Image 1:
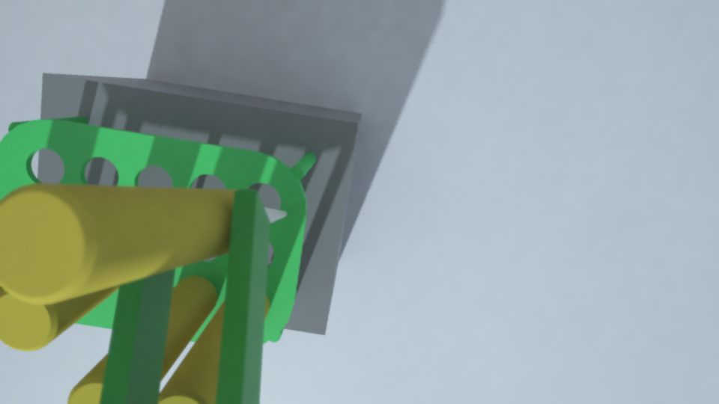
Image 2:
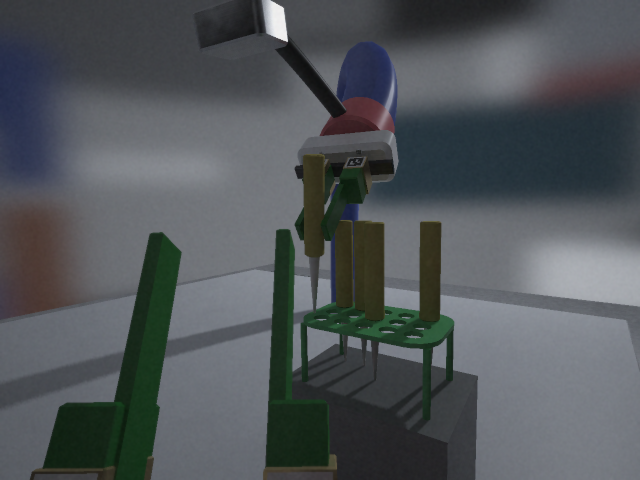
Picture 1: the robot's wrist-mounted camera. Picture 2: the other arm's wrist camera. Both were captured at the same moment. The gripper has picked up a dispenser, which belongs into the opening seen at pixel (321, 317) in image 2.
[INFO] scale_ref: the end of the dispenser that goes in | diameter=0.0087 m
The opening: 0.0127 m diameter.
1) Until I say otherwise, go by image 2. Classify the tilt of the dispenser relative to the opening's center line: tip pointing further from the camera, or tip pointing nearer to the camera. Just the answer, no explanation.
further
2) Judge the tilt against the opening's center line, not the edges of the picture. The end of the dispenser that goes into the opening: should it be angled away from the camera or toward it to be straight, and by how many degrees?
Toward the camera, 12°
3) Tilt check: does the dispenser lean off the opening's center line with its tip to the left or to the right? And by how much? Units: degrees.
left, 1°
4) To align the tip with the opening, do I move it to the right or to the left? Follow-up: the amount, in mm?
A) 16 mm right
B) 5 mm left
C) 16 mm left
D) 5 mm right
D
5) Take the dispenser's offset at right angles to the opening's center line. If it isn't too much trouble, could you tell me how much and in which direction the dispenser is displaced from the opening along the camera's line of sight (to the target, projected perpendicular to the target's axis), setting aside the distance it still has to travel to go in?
6 mm away from the camera
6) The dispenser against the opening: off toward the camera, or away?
away
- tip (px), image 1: (284, 213)
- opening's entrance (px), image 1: (261, 201)
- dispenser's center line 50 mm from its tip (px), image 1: (232, 220)
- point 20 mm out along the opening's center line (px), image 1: (248, 214)
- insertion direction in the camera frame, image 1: [0.02, -0.19, 0.98]
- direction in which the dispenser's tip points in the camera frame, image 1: [0.12, -0.02, 0.99]
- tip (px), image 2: (314, 312)
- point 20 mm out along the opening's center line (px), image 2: (321, 291)
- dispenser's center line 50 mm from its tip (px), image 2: (314, 252)
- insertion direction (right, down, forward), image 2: [0.02, 0.99, 0.10]
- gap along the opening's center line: 2 mm
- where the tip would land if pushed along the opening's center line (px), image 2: (314, 315)
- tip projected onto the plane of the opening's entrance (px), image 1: (285, 212)
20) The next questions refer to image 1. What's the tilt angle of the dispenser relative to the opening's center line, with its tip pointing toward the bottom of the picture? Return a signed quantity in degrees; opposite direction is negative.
10
